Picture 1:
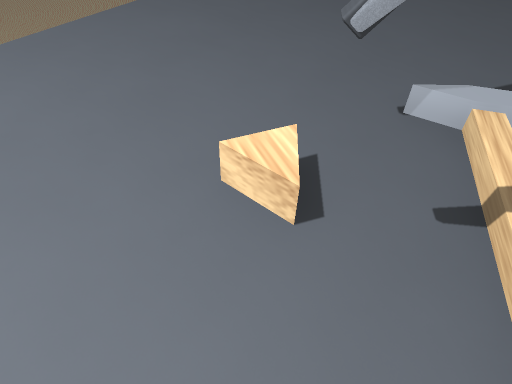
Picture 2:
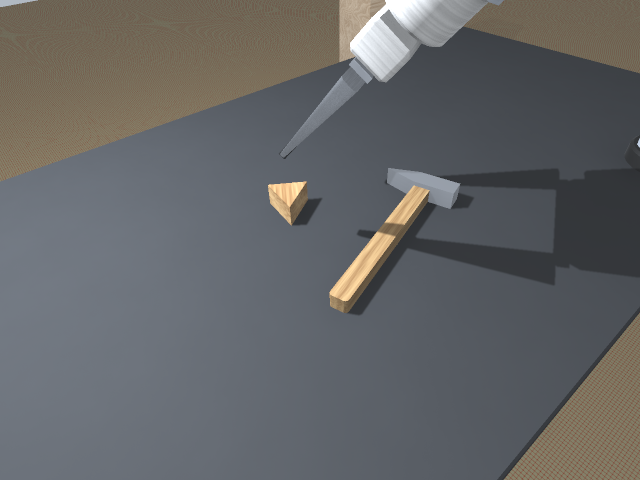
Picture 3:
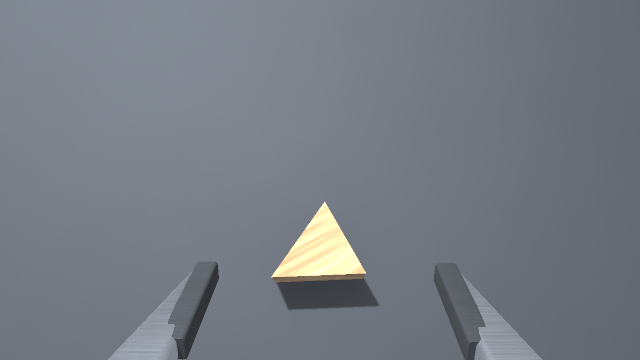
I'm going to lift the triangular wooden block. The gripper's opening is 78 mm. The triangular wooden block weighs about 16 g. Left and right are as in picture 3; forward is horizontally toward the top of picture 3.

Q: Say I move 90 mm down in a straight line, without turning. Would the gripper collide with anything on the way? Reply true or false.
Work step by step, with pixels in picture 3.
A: Path of the gripper's tip: (326, 271) to (325, 291)
Height above the table: 100 mm to 10 mm
Nothing is in the way.
Answer: false
